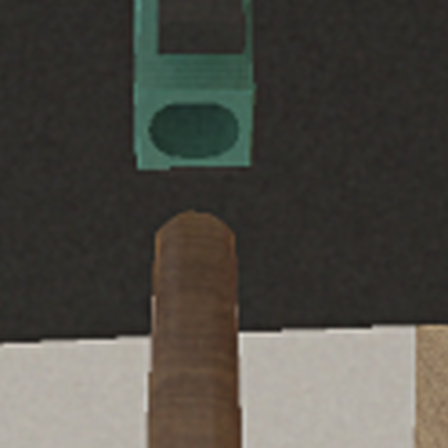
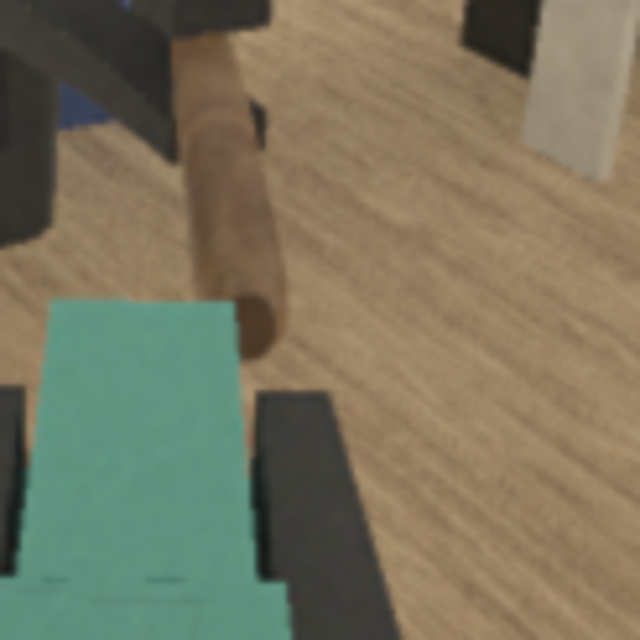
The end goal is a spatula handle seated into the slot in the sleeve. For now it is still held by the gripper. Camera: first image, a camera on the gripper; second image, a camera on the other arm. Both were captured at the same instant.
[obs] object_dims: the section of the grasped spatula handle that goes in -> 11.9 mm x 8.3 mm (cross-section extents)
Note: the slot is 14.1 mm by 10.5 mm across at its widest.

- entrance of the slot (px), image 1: (194, 130)
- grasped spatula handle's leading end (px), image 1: (195, 225)
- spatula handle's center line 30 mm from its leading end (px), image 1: (194, 364)
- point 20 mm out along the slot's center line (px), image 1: (194, 210)
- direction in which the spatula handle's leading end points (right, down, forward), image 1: [-0.01, -0.72, 0.70]
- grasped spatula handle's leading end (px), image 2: (247, 328)
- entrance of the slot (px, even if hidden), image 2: (140, 394)
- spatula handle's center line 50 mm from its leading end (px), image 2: (211, 114)
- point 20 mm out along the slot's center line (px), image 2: (142, 281)
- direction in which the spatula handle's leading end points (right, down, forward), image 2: [0.03, 0.43, -0.90]
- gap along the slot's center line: 11.8 mm
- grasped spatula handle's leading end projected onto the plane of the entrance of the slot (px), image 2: (253, 398)
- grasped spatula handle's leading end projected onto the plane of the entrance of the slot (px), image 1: (195, 179)

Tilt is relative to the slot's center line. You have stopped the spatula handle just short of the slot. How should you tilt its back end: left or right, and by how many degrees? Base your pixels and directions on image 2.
Right, 2°

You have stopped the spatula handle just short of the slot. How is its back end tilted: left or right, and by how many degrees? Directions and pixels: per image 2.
Left, 2°

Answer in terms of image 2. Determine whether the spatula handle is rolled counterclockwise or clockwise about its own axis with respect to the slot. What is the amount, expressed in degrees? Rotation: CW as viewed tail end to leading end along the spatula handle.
clockwise, 3 degrees

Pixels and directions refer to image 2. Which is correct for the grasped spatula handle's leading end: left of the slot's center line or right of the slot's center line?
right

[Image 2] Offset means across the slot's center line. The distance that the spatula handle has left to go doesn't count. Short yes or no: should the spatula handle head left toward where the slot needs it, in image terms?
Yes
